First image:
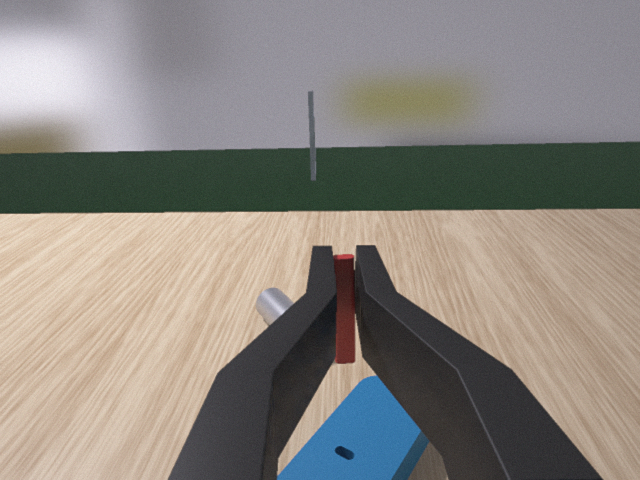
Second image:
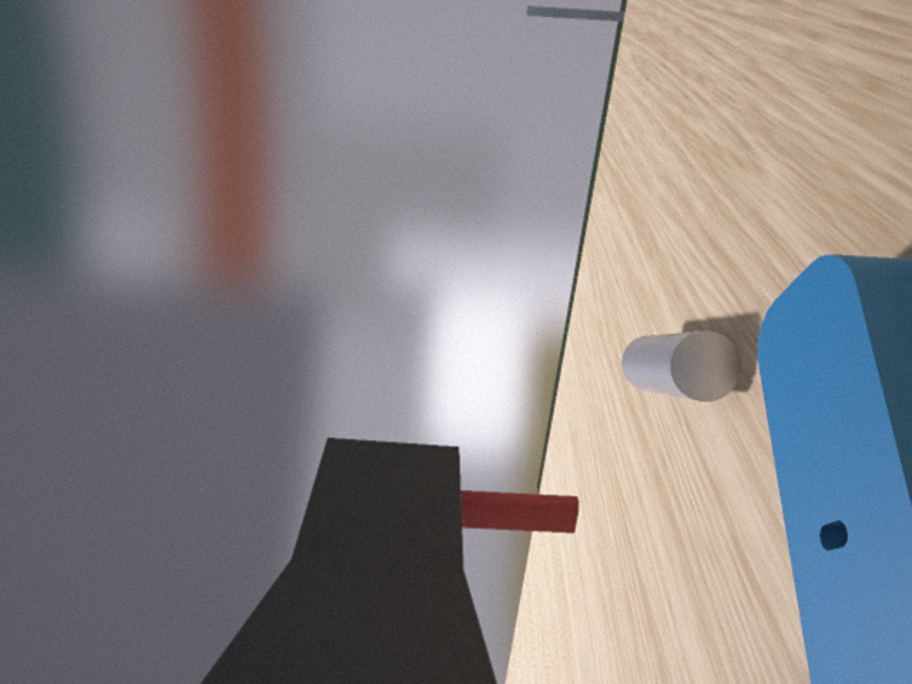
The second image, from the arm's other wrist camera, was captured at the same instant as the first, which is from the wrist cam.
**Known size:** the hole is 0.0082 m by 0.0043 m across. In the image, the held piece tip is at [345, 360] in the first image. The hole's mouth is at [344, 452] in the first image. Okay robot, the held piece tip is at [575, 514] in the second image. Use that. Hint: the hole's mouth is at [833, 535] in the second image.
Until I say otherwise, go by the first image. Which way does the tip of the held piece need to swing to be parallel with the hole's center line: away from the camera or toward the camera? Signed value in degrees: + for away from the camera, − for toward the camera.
0
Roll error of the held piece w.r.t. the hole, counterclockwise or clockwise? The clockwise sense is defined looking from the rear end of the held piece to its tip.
counterclockwise
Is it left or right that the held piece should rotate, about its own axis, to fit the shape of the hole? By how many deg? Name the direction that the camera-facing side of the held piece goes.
left, 36°
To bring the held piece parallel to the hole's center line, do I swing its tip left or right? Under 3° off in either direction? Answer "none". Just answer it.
none
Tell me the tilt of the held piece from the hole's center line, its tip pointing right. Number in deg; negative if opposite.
1
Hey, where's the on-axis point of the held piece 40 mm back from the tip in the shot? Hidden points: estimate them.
[343, 256]
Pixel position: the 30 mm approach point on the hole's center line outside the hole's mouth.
[343, 391]
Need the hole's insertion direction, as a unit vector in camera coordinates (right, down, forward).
[0.03, 0.91, 0.41]
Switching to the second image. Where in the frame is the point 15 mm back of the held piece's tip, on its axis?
[485, 510]
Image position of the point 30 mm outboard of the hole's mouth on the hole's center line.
[652, 525]
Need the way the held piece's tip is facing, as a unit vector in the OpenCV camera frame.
[1.00, 0.05, 0.00]
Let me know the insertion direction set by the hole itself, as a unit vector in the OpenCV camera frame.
[1.00, 0.06, 0.00]
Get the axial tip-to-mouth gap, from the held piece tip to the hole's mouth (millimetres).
43 mm
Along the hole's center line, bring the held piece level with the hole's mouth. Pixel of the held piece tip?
[832, 530]
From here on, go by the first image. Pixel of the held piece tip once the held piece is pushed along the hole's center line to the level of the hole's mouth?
[346, 451]
